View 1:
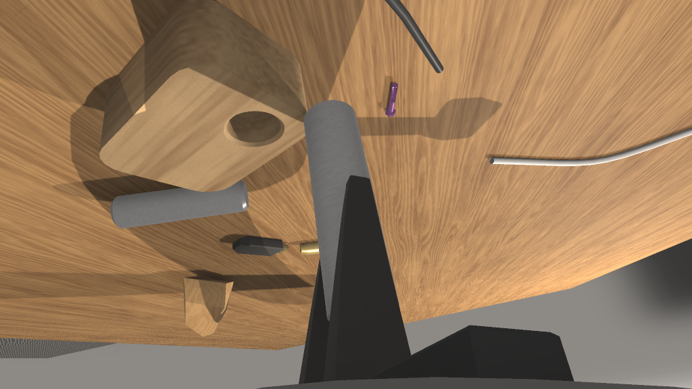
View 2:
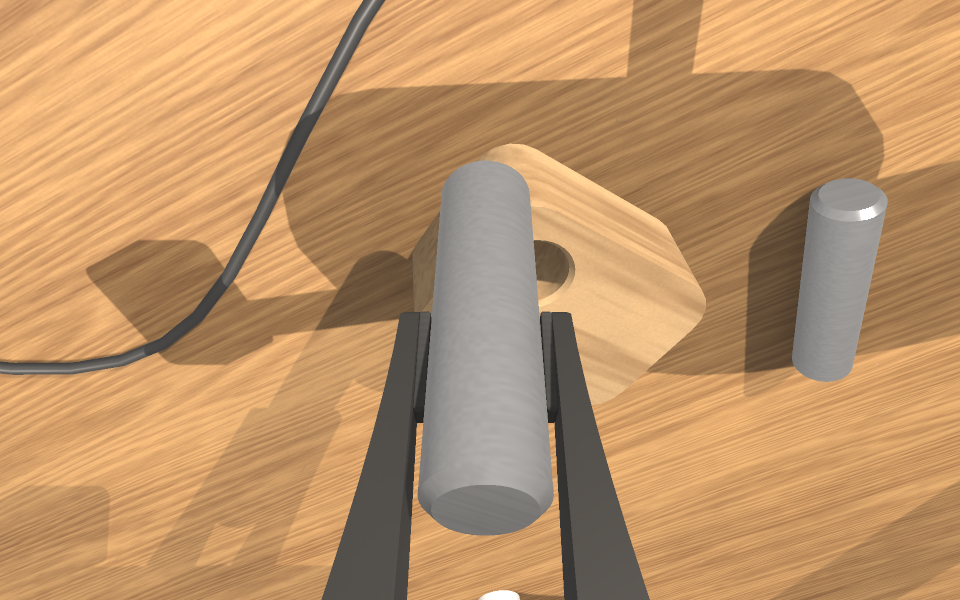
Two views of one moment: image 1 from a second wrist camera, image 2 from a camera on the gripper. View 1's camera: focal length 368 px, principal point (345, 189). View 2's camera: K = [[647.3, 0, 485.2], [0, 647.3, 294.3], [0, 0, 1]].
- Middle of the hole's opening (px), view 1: (254, 130)
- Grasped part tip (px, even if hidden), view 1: (329, 116)
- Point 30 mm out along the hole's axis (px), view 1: (261, 202)
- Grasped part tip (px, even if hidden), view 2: (485, 192)
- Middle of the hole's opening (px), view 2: (531, 275)
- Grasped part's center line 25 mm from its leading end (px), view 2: (485, 270)
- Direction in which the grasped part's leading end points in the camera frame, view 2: [0.00, -0.71, 0.70]
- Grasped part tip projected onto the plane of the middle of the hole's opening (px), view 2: (485, 189)
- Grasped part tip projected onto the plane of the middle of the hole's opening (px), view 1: (328, 113)
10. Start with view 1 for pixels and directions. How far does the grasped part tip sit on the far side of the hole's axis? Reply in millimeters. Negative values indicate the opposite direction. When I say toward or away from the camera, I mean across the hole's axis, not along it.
-5
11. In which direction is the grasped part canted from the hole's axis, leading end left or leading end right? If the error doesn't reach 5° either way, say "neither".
neither
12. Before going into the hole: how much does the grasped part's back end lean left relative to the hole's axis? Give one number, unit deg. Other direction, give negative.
2
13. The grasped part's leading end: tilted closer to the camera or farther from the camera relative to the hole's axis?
Farther
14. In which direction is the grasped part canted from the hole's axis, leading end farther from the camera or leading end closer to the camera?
Farther
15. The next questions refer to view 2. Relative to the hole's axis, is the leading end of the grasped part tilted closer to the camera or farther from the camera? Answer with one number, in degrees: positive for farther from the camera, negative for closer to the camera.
-3
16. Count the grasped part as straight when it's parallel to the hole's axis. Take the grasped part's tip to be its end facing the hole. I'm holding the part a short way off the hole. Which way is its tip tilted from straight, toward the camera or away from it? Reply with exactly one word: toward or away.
toward
